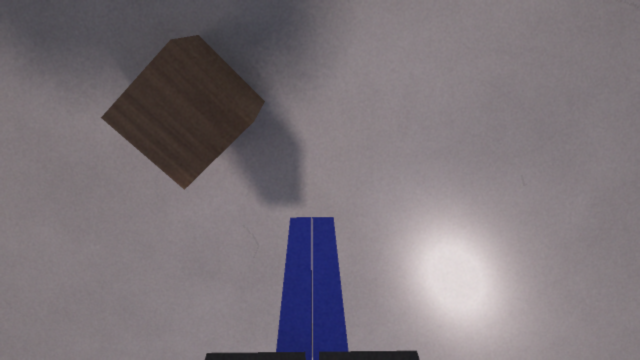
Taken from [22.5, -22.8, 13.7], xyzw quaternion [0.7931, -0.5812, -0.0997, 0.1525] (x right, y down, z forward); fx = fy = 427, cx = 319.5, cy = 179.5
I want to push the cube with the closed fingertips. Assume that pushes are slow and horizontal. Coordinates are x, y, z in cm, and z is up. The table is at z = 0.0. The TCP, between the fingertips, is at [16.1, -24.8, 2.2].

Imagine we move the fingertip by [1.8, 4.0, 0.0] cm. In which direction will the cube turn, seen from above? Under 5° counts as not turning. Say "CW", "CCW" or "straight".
CW

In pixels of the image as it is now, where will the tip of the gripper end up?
[194, 158]

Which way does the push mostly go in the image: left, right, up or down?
left

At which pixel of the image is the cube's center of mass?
[191, 108]

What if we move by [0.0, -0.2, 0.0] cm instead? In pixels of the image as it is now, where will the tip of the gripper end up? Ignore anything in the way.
[317, 250]

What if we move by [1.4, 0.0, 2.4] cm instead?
[329, 251]
